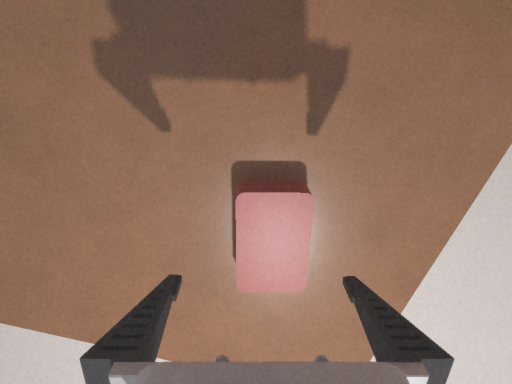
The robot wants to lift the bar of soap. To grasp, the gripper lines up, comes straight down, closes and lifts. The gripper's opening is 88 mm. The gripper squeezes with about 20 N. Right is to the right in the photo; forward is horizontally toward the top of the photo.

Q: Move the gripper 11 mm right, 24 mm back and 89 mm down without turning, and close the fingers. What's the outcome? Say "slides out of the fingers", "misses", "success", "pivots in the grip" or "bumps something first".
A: success
